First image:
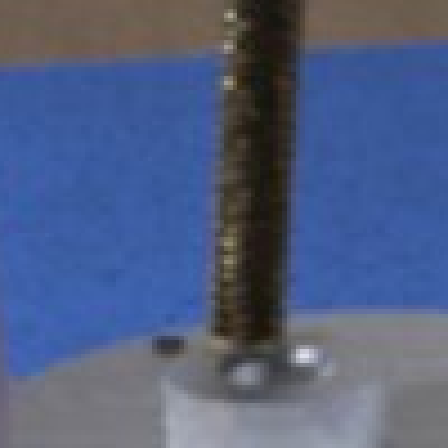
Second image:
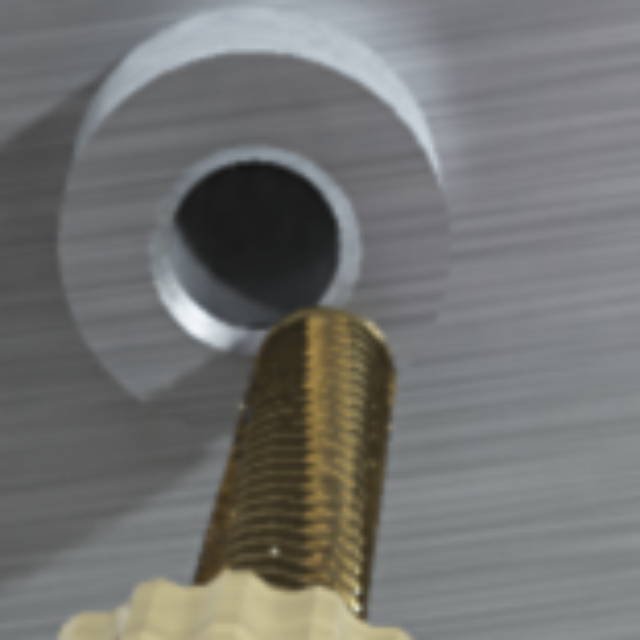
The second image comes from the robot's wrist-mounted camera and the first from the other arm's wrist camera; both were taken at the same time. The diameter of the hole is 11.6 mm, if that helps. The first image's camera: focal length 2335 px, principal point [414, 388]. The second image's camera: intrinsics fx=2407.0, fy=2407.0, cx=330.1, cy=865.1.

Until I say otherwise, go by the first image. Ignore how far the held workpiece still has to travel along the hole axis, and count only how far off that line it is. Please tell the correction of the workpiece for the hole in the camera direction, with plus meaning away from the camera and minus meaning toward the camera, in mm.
-9 mm

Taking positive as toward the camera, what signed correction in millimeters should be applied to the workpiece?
+9 mm

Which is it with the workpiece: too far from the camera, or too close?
Too far from the camera, 9 mm.

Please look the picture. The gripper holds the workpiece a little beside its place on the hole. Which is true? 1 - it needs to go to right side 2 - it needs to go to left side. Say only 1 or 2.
1

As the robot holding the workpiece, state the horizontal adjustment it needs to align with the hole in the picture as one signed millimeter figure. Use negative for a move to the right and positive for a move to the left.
-3 mm

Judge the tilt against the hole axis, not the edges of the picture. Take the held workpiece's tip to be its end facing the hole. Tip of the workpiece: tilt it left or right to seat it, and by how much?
Right by 6°

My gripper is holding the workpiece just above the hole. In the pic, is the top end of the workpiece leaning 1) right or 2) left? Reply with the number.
1

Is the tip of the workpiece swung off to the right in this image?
No.
